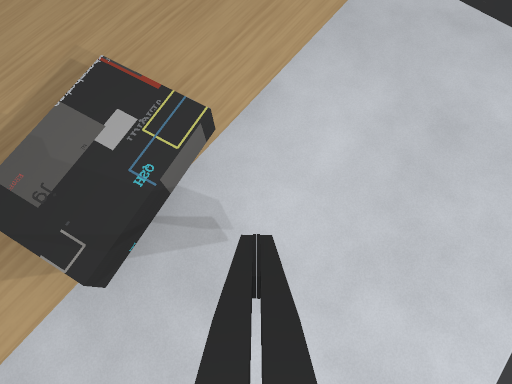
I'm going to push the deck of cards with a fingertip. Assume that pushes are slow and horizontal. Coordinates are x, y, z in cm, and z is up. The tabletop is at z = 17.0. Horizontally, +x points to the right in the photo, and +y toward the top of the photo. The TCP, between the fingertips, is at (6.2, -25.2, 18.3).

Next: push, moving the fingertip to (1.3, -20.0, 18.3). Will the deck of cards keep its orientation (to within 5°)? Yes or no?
No
